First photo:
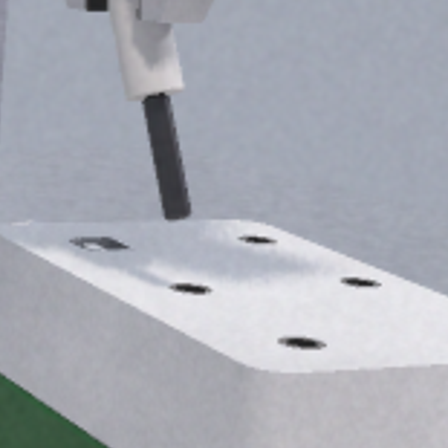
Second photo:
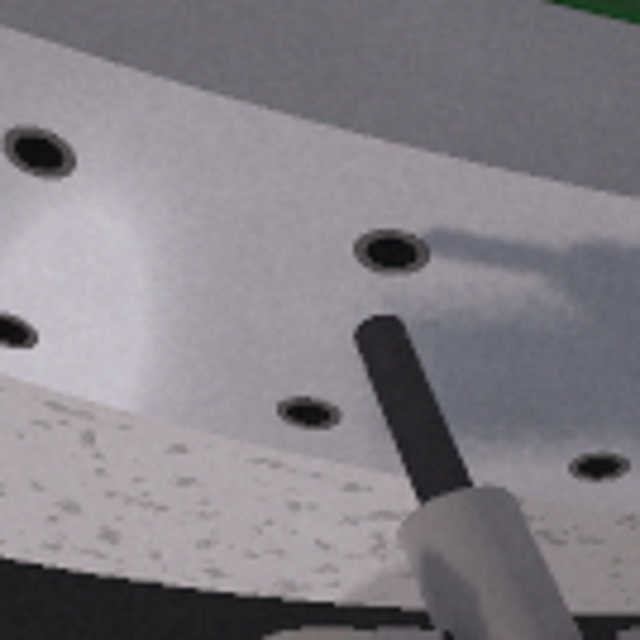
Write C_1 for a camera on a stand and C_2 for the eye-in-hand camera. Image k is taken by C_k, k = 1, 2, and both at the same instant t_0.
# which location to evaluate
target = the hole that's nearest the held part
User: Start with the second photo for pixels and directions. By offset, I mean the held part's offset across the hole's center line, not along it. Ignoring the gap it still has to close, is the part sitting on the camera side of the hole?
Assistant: Yes
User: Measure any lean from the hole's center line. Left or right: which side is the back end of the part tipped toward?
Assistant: Right
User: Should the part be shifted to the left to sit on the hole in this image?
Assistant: No
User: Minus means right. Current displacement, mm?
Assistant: 0.7 mm
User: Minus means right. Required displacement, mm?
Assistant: -0.7 mm
